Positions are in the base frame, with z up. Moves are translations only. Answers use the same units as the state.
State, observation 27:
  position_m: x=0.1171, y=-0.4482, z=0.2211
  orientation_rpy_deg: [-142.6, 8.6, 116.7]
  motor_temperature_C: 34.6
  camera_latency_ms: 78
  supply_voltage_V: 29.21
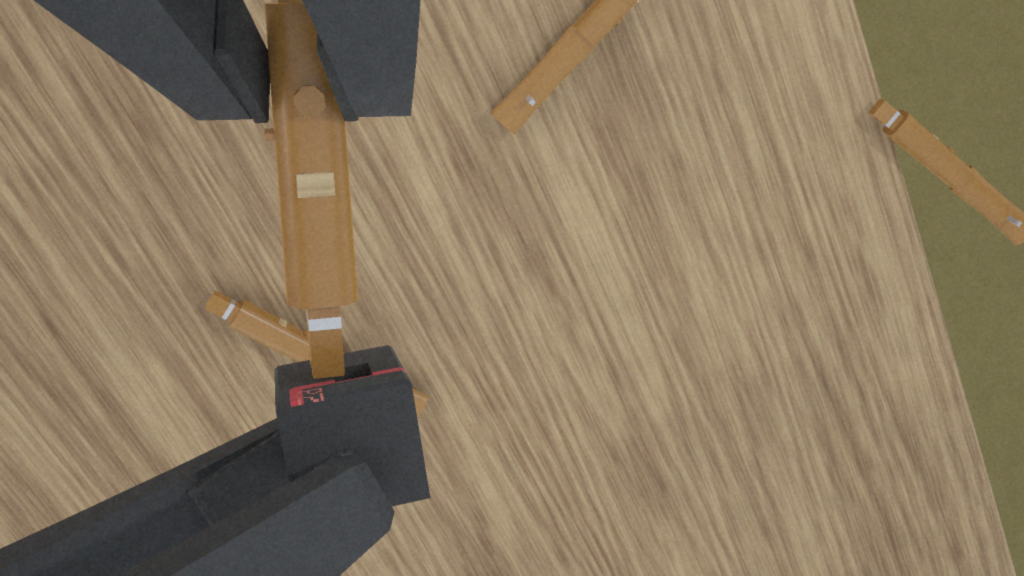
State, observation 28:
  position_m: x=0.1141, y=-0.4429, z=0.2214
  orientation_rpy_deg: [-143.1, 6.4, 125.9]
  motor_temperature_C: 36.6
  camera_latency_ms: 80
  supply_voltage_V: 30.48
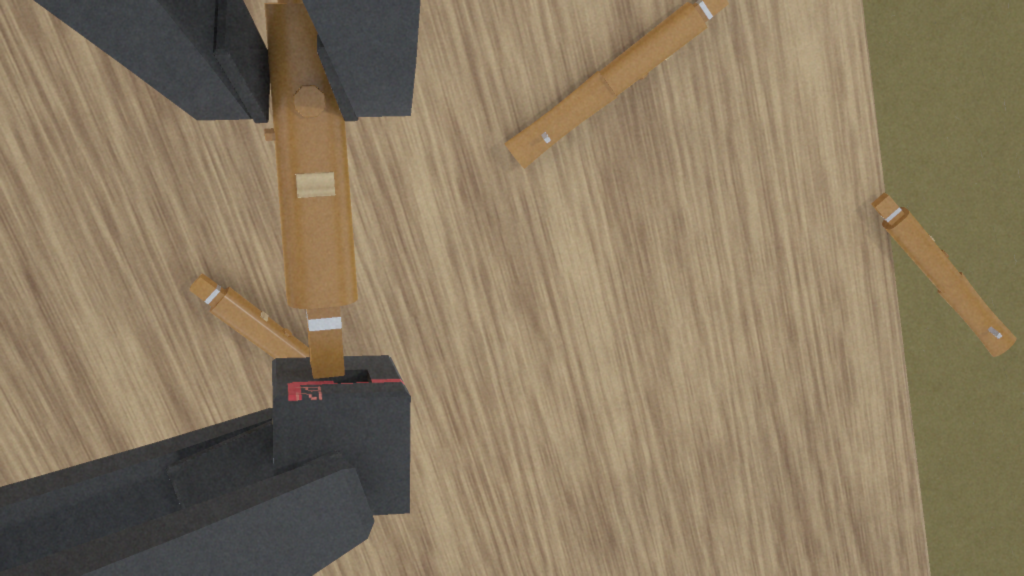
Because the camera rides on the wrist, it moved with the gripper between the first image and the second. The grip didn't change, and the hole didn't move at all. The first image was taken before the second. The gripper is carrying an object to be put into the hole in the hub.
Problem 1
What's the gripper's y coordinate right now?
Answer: -0.4429
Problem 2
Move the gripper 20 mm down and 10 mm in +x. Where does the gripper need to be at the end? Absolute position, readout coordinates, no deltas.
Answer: x=0.1241, y=-0.4429, z=0.2014
